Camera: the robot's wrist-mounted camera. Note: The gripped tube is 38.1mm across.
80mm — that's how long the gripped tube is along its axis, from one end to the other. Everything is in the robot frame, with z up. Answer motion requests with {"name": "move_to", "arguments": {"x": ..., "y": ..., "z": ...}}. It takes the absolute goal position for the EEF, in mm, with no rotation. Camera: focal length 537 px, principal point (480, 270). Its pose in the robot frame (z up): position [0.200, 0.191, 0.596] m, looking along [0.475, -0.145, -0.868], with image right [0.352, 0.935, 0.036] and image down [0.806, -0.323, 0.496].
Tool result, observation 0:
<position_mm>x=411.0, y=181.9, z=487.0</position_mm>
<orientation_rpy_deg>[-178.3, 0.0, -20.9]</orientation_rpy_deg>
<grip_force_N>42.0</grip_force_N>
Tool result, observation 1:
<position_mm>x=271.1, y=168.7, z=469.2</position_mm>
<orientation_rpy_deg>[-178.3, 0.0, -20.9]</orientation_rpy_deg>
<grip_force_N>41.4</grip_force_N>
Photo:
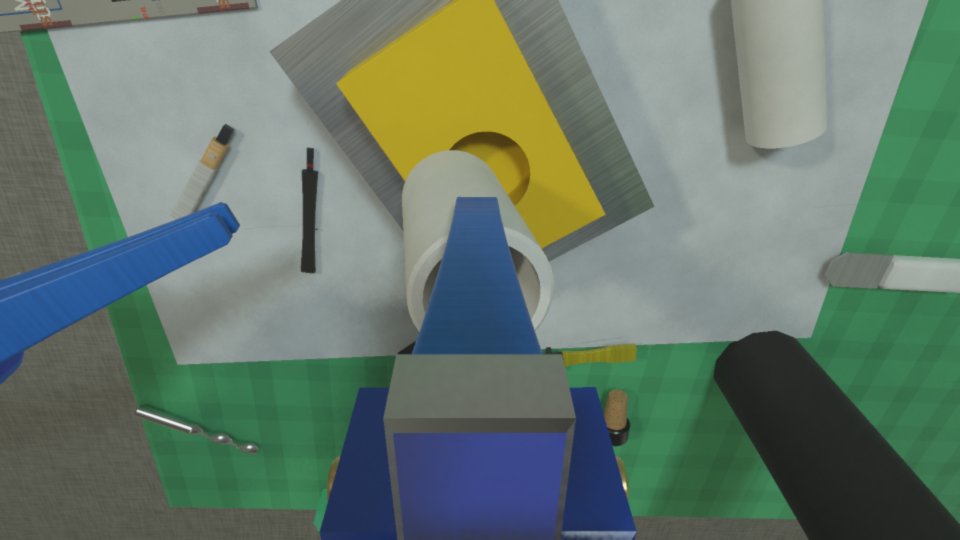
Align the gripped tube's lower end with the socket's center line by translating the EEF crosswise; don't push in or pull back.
{"name": "move_to", "arguments": {"x": 276.4, "y": 182.0, "z": 469.2}}
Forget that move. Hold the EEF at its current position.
{"name": "move_to", "arguments": {"x": 271.1, "y": 168.7, "z": 469.2}}
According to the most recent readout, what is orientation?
[-178.3, 0.0, -20.9]
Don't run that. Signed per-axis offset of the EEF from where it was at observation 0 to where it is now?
x=-139.9, y=-13.2, z=-17.8
